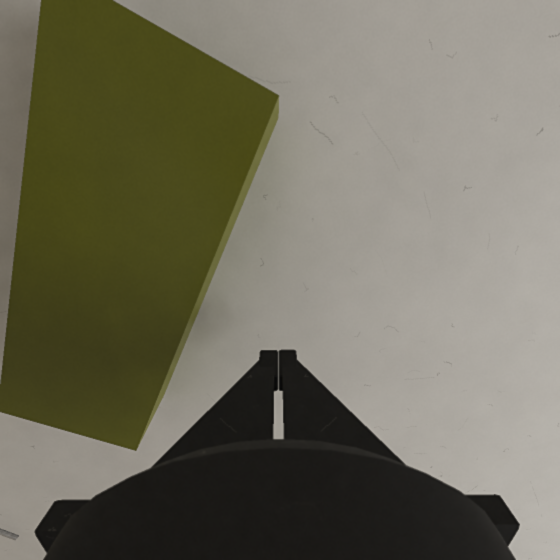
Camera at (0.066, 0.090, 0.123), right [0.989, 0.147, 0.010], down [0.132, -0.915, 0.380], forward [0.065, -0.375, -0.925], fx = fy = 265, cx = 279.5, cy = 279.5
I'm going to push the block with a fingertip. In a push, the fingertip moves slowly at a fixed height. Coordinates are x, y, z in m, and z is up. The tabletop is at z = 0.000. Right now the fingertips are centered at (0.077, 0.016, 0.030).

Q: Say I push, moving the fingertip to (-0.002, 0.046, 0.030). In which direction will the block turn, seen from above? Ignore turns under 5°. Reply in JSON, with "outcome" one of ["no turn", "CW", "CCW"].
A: {"outcome": "no turn"}
